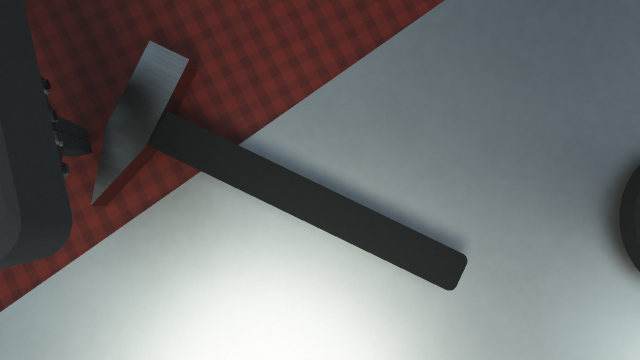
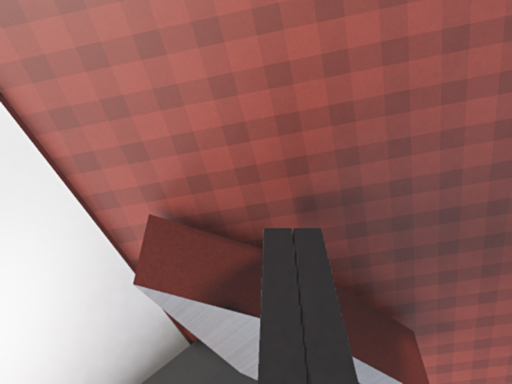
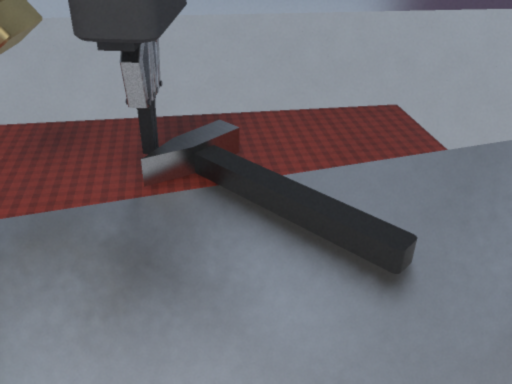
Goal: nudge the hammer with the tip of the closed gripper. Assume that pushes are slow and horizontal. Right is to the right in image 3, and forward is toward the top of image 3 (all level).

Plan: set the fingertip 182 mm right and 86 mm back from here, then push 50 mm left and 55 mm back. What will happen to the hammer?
It slides, and turns clockwise by about 20° (seen from above).
